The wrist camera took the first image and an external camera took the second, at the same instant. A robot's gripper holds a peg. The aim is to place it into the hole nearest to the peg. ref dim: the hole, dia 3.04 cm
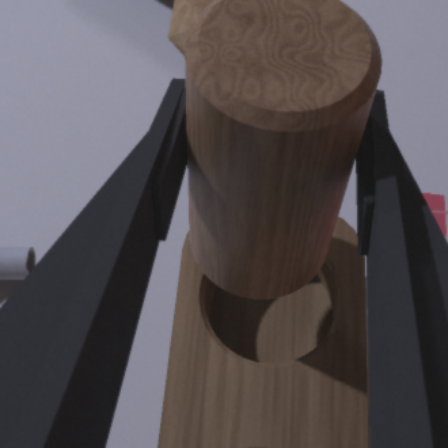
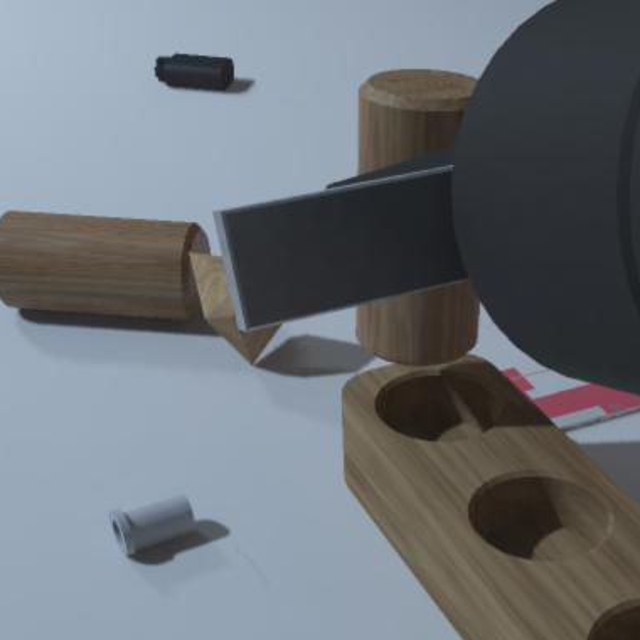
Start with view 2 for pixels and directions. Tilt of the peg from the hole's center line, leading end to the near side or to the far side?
Near side
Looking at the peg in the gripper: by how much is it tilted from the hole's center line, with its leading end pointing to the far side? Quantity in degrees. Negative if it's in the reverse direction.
-6
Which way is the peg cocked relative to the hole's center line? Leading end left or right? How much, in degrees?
Left, 1 degree
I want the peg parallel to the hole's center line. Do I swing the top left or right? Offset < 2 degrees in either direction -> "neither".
neither
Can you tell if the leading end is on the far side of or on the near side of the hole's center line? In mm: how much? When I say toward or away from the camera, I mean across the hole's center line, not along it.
Far side, 5.0 mm
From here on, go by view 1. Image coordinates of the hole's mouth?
[270, 294]
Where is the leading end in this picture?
[258, 237]
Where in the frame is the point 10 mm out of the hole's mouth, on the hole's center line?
[271, 278]
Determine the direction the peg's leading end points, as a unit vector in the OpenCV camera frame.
[-0.06, 0.59, 0.80]
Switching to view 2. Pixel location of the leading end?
[416, 342]
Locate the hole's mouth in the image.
[439, 404]
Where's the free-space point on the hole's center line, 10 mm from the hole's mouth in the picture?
[440, 369]
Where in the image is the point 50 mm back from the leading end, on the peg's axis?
[424, 137]
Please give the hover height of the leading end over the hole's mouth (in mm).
14.5 mm
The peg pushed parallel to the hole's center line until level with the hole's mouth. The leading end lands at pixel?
[415, 392]
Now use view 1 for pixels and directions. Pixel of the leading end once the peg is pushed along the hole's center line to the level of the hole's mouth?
[259, 263]
